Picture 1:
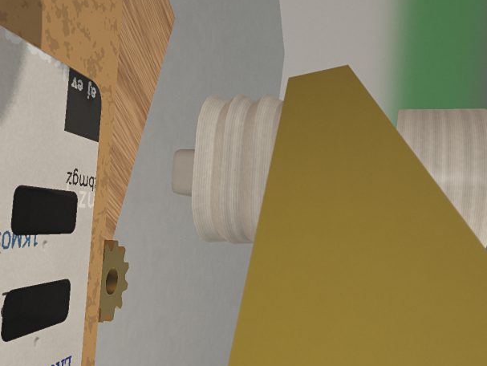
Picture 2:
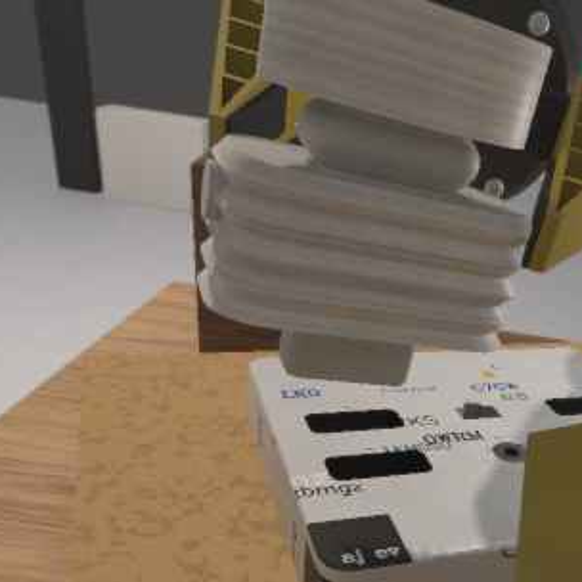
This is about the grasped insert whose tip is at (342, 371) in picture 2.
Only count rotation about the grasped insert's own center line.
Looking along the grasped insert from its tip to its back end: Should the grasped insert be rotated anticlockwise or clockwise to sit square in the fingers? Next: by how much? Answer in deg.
28.5° anticlockwise

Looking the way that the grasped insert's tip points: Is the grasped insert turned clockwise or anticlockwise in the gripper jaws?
anticlockwise

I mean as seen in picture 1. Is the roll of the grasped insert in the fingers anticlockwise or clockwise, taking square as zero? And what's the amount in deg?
28.5° anticlockwise

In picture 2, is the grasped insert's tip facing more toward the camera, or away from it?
away
